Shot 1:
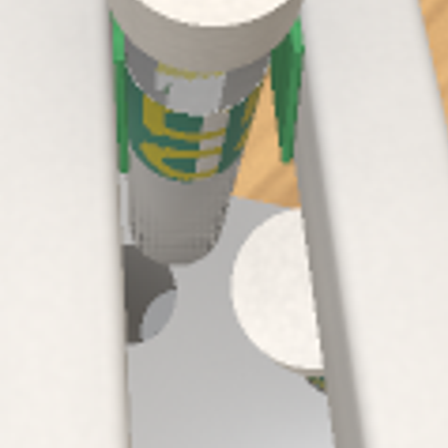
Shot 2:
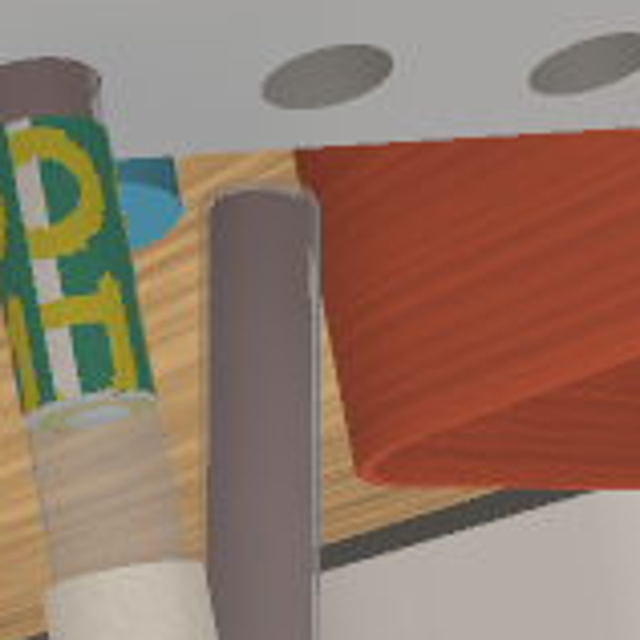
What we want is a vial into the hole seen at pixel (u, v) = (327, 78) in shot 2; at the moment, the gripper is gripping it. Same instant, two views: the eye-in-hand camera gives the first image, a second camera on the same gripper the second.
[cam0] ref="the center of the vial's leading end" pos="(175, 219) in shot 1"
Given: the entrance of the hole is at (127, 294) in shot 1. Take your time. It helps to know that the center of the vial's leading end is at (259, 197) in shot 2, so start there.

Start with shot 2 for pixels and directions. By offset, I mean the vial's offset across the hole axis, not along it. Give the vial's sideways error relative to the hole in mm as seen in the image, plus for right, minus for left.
-7.4 mm

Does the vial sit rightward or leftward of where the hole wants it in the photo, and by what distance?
Leftward, 7.4 mm

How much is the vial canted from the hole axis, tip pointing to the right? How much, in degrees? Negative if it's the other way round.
11

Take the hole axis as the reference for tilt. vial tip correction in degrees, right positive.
-11

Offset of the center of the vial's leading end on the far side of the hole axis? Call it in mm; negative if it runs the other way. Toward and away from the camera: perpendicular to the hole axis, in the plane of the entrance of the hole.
5.9

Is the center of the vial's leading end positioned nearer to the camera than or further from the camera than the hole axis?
Further
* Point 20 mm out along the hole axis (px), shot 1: (89, 267)
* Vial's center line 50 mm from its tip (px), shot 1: (191, 91)
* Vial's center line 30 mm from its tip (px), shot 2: (259, 549)
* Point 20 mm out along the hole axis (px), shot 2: (374, 318)
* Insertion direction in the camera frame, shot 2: [-0.19, -0.98, 0.04]
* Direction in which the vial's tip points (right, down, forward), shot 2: [0.00, -1.00, 0.03]
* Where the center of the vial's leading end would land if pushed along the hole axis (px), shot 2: (245, 127)
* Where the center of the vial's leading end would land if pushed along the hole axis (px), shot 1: (184, 229)

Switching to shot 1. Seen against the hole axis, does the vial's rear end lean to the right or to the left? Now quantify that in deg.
Right, 11°

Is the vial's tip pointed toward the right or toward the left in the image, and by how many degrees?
Toward the left, 11°
